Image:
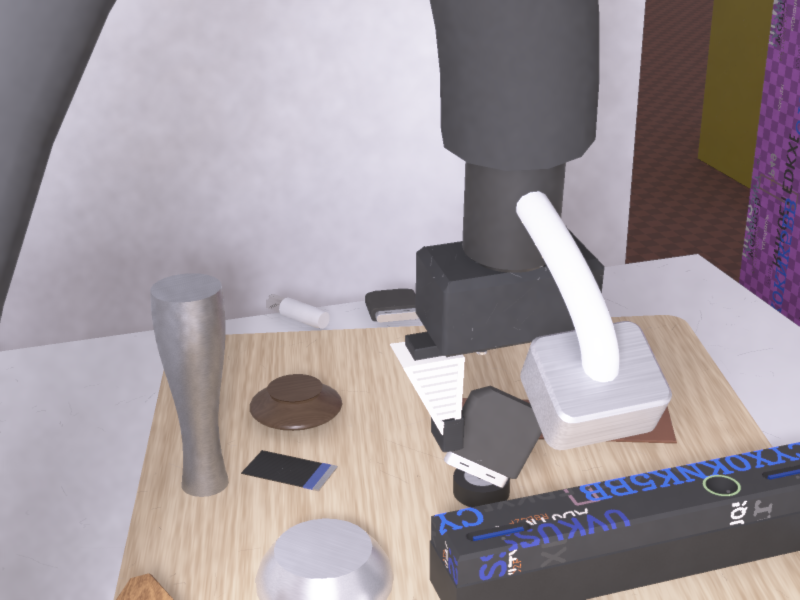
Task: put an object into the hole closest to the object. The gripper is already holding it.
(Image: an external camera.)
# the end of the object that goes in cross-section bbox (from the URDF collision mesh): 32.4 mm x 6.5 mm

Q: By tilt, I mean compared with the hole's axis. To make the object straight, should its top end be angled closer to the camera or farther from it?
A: It should be angled closer to the camera.
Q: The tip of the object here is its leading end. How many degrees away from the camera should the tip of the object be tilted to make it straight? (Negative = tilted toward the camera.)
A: 15°
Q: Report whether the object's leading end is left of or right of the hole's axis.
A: Left
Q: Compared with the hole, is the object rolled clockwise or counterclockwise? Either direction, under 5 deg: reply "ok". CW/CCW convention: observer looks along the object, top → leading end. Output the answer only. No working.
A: Clockwise
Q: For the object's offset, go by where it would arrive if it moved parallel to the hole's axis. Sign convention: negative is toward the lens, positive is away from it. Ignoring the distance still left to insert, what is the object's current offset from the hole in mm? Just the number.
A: 4.1
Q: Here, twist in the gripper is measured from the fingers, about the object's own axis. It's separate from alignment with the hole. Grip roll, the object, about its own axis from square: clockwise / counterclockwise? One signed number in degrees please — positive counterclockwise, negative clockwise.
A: -15
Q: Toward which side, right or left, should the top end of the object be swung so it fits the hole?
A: left
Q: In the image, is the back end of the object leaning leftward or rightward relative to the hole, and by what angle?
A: Rightward, 26°
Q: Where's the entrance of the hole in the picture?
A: (498, 531)
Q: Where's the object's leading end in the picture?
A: (473, 473)
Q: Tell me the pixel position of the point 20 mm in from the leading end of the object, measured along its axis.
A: (492, 437)
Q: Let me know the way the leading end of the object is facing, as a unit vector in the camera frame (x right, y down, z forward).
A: [-0.44, 0.88, 0.19]
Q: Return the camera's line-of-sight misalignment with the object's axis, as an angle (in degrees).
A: 73
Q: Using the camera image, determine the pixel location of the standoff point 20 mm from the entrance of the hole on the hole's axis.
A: (499, 497)
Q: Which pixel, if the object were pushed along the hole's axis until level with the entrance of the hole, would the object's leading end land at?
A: (472, 525)
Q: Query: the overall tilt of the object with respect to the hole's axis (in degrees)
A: 30
